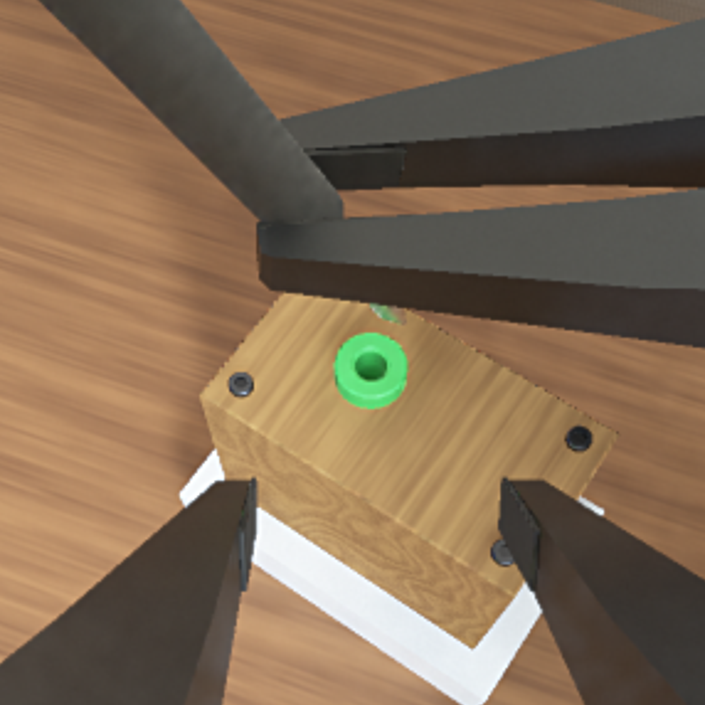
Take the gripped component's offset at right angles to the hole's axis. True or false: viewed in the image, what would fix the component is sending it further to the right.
False

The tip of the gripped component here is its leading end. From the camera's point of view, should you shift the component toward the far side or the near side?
The near side

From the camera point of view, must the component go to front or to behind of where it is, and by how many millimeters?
To front, 6.2 mm

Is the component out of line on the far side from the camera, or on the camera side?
On the far side from the camera, 6.2 mm.

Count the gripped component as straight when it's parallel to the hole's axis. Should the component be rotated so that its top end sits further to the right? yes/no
yes

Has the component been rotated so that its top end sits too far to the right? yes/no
no

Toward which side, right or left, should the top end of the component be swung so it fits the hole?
right

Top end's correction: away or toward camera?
away
